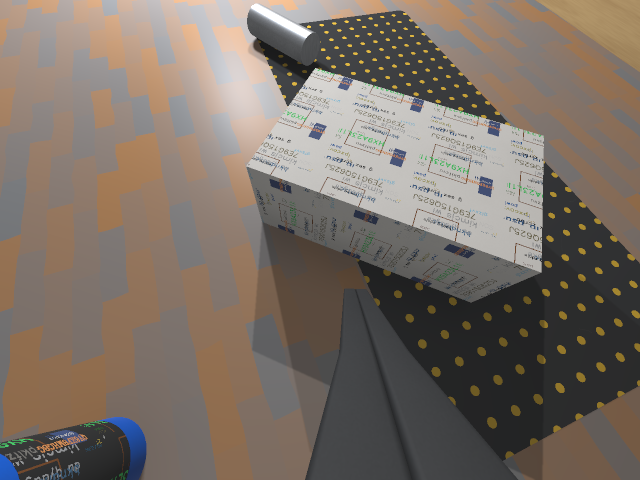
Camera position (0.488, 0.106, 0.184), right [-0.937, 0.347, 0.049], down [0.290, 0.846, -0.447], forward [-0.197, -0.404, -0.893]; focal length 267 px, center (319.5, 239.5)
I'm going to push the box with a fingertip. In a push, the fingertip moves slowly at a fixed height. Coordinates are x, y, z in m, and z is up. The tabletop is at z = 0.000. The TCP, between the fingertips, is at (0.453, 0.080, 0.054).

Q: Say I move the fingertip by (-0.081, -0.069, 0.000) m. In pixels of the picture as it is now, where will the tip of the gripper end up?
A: (424, 157)

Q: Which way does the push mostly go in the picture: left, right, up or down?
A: up

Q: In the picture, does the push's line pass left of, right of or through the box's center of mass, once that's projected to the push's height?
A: Right of it

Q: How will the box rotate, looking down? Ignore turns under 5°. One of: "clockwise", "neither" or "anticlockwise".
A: anticlockwise
